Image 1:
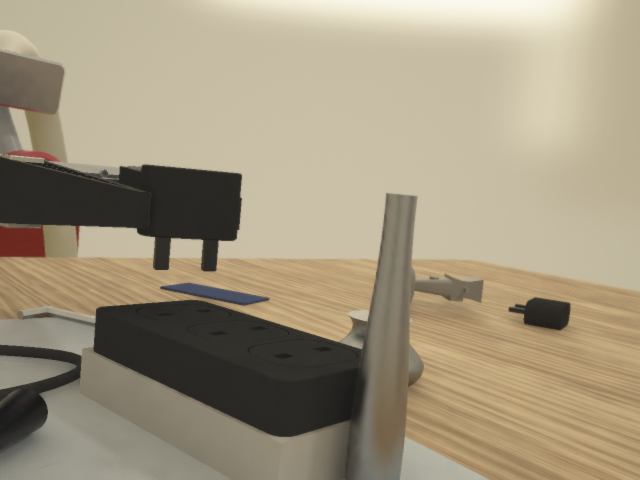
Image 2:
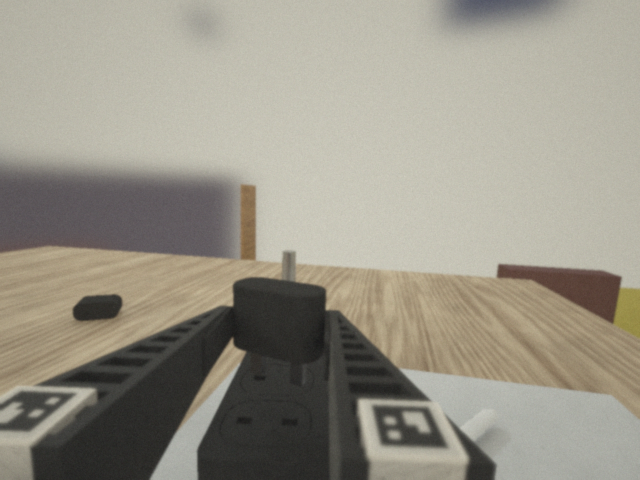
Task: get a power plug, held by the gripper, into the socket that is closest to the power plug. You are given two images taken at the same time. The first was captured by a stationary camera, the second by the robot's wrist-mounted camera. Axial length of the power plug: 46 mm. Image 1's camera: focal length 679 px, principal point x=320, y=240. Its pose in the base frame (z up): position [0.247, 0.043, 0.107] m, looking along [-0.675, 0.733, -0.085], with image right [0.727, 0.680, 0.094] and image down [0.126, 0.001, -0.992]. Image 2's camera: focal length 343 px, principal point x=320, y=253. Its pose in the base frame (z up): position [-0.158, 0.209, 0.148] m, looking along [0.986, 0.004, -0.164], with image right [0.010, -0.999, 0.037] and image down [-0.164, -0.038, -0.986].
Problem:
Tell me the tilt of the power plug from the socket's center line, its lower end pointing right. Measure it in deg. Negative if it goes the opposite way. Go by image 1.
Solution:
0
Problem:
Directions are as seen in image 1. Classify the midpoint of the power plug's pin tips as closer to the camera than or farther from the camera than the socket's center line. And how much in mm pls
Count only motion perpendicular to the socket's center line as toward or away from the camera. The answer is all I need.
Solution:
Closer, 5 mm
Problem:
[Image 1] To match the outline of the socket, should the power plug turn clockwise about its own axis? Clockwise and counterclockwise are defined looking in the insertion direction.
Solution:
No
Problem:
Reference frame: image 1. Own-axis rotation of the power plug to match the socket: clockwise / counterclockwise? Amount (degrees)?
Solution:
Counterclockwise, 22°
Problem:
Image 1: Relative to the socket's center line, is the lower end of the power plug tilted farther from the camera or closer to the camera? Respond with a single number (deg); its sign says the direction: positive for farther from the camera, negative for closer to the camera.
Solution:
0
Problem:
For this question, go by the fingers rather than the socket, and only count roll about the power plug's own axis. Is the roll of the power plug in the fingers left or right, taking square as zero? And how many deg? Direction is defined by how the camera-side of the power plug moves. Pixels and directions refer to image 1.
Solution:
Left, 22°
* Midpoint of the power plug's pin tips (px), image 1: x=184, y=270
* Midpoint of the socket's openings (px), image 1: x=184, y=312
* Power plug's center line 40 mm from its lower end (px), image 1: x=191, y=182
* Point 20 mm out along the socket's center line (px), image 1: x=187, y=270
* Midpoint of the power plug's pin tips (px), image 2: x=277, y=378
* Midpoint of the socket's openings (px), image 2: x=267, y=421
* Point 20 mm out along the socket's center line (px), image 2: x=267, y=382
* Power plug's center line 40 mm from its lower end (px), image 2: x=278, y=298
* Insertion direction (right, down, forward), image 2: [-0.04, 0.99, 0.16]
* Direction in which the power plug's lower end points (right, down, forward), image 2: [-0.04, 0.99, 0.16]
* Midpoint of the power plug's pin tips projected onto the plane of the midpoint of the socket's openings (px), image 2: x=276, y=416
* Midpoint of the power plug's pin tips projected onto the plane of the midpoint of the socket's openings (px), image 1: x=181, y=314
